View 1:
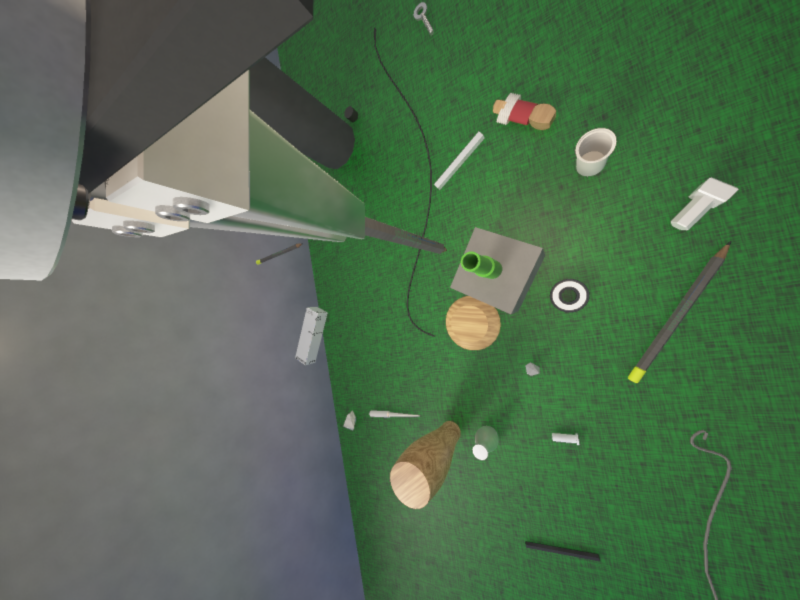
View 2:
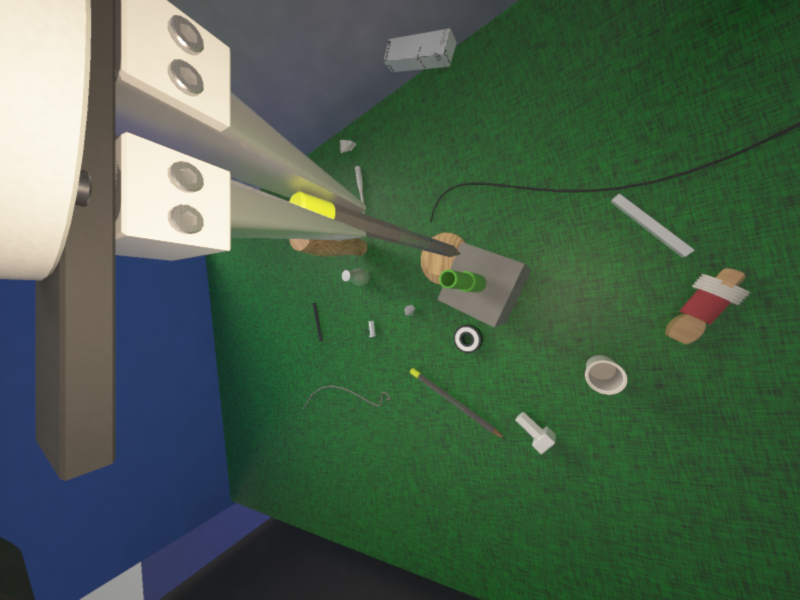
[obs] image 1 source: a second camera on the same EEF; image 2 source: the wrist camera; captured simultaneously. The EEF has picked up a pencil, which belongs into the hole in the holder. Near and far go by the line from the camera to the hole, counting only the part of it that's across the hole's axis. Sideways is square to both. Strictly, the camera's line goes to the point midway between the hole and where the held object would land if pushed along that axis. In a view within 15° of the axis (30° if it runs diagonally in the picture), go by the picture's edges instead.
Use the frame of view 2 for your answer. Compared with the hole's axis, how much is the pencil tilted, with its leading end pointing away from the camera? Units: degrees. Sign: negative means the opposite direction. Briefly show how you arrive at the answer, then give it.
Leading end at [460, 254]
50 mm back along its center line: [430, 245]
If it were straight, that would be at [432, 243]
The difference has a component of 2.1 px further from the camera
At about 1.41 px/mm, that's 2.1 / 1.41 = 1.5 mm
Its back end leans asin(1.5 / 50) = 2° that way, so its leading end points nearer to the camera
So: -2
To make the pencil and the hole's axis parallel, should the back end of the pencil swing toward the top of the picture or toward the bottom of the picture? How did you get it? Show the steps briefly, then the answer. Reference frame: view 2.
Leading end at [460, 254]
50 mm back along its center line: [430, 245]
If it were straight, that would be at [432, 243]
The difference has a component of 2.2 px toward the bottom of the picture
At about 1.62 px/mm, that's 2.2 / 1.62 = 1.4 mm
Its back end leans asin(1.4 / 50) = 2° that way, so its leading end points toward the top of the picture
So: Up
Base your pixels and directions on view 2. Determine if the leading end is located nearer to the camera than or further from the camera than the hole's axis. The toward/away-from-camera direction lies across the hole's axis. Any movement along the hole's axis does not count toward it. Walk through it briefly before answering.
View 2: leading end at [460, 254], hole at [447, 278]
View 1: leading end at [446, 250], hole at [470, 261]
Let g be the gap along the axis, d the offset away from view 2's camera, and s the offset downward in view 2
s ≈ -21.3 mm
In view 2 it looks -6.3 mm out along the axis: 0.38 g + 0.92 d + 0.12 s = -6.3
In view 1 it looks -1.9 mm across the axis (down is positive): 0.99 d - 0.11 s = -1.9
Solving: g = 0.5 mm, d = -4.3 mm
So: Nearer
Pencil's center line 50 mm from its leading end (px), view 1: [420, 242]
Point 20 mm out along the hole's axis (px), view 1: [462, 258]
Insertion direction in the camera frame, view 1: [0.51, -0.02, 0.86]
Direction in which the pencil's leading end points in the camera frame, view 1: [0.49, -0.06, 0.87]
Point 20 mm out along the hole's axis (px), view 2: [437, 277]
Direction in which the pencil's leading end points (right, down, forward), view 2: [0.56, -0.03, 0.83]
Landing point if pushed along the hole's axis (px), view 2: [460, 254]
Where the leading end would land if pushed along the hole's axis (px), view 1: [446, 250]
